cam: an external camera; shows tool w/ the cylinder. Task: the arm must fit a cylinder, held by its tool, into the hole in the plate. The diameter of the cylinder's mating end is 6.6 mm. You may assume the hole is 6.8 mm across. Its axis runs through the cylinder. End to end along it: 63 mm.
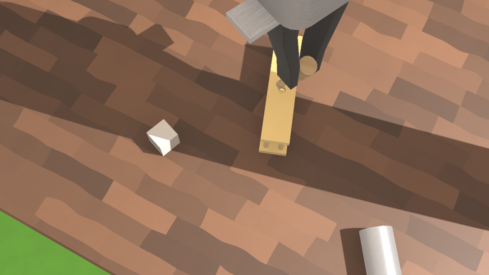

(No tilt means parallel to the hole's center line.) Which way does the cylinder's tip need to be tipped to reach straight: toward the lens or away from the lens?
Toward the lens, by 9°.
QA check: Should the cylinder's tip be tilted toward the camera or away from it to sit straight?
The tip should be tilted 9° toward the camera.
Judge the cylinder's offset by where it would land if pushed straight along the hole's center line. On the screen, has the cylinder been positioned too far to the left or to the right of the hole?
It has been positioned too far to the left.
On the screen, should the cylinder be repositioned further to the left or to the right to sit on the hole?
It should be repositioned further to the right.
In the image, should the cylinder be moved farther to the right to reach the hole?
Yes
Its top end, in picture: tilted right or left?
right
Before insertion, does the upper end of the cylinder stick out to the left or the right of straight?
right
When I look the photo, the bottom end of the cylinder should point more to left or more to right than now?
right
